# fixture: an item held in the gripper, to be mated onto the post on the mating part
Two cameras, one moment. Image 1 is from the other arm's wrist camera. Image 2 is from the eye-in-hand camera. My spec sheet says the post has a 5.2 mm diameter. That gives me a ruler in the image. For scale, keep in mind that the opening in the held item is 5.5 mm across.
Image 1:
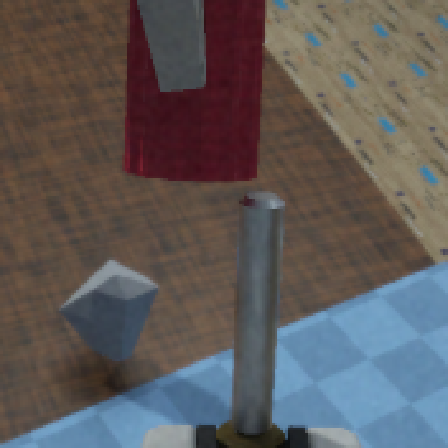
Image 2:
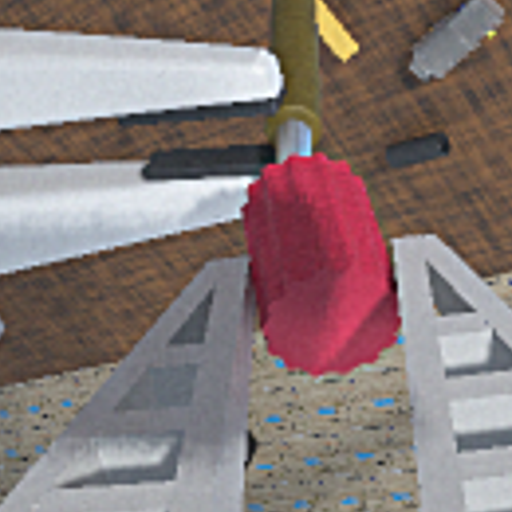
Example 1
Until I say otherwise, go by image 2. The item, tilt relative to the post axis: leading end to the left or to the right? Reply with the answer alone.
left

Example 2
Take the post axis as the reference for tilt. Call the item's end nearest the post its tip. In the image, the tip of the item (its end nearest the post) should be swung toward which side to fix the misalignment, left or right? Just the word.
right

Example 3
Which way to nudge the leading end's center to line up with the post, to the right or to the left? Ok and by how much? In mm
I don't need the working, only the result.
left, 1.5 mm

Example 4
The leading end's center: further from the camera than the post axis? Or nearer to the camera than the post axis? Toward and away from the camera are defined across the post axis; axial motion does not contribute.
nearer
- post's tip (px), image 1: [262, 195]
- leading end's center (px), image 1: [190, 173]
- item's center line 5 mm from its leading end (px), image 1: [192, 130]
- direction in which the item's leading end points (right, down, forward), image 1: [-0.04, 0.93, 0.35]
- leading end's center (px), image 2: [304, 206]
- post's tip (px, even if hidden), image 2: [292, 254]
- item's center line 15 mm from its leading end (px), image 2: [324, 284]
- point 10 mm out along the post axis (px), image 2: [292, 306]
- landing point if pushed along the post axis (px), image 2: [304, 198]
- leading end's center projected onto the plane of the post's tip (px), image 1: [190, 185]
